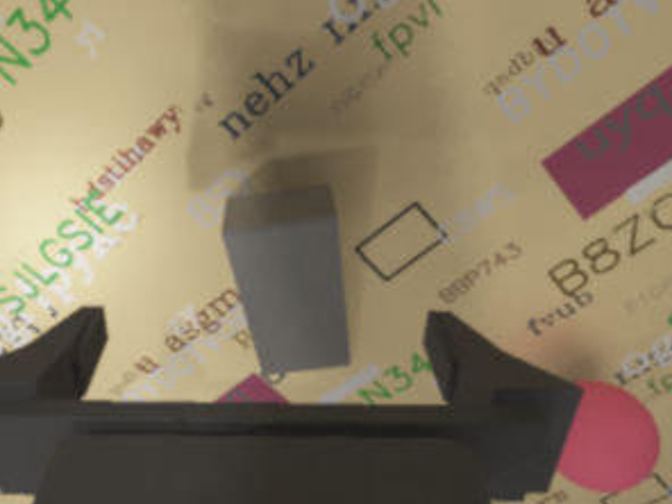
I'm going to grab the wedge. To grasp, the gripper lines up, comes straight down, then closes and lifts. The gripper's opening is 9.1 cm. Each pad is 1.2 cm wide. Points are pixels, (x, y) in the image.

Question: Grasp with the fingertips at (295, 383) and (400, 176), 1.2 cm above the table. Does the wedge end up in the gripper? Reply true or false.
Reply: false
